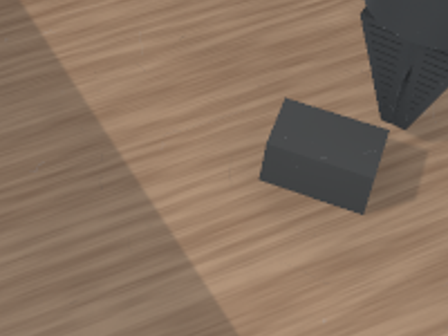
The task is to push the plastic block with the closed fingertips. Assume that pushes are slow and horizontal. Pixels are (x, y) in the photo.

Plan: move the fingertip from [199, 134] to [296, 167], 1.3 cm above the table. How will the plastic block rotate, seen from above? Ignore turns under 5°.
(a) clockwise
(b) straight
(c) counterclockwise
c
